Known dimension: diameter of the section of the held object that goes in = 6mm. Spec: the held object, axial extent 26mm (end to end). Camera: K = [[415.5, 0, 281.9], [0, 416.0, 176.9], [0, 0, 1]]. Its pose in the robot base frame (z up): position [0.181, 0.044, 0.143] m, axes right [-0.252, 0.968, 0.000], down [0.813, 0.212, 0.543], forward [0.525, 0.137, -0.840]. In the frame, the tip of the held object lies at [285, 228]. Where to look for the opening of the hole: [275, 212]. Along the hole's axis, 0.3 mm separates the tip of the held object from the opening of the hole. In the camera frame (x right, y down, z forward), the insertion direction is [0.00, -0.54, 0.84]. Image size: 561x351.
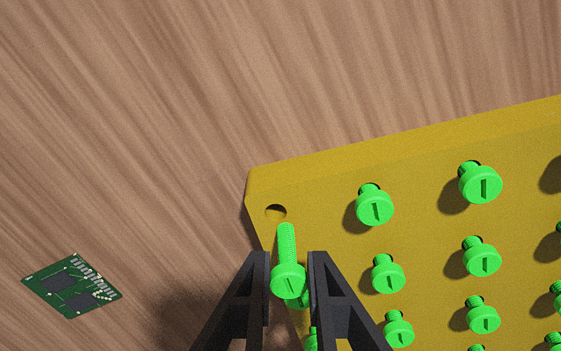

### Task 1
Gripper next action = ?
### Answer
Tilt the held object's rear end 2° left, pivoting on its tip. Move the held object 3.3 mm left and 6.7 mm closer to the camera. Then slide it straight in.
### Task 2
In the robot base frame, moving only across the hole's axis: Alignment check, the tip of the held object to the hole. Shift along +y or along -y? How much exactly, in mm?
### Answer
4.9 mm -y
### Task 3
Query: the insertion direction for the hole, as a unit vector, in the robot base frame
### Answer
[0.00, 0.00, -1.00]
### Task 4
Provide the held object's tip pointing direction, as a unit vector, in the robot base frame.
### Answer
[0.00, -0.04, -1.00]
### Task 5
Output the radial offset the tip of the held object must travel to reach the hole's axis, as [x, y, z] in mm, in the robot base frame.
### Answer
[-5.7, -4.9, 0.0]
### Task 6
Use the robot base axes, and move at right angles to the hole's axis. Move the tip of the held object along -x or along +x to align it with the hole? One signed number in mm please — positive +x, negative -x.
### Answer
-5.7
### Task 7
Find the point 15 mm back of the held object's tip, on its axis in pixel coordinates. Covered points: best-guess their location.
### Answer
[287, 259]
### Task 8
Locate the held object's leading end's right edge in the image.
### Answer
[293, 228]
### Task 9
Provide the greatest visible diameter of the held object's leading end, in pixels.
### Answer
17
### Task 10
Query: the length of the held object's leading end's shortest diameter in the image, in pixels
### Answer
13
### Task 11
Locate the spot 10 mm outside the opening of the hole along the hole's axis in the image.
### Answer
[275, 232]
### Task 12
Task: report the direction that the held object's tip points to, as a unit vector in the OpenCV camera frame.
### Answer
[-0.04, -0.55, 0.84]
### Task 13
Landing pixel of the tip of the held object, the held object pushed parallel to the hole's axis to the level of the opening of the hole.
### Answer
[285, 228]
